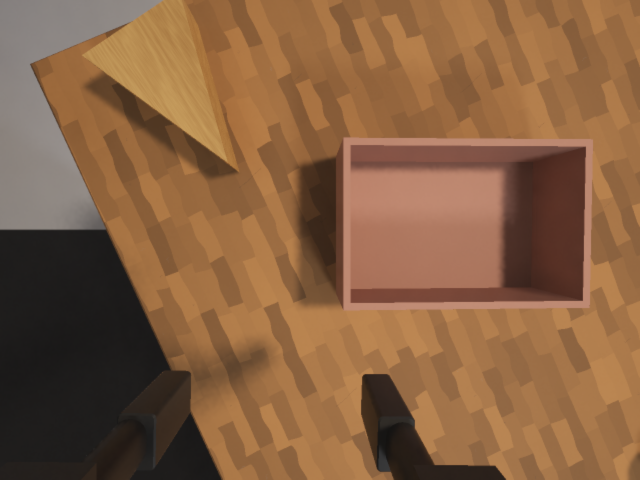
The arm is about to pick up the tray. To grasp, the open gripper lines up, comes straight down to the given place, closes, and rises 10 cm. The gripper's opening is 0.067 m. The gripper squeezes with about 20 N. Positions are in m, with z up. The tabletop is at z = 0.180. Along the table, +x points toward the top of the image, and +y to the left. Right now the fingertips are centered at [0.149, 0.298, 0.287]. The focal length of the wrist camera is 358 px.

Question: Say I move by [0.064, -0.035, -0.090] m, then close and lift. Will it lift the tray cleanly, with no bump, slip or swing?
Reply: Yes.

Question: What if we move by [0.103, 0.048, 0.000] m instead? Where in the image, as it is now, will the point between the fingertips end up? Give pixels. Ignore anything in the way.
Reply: [151, 130]

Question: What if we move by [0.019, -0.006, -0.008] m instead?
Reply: [291, 339]

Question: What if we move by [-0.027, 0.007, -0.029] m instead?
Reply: [268, 422]
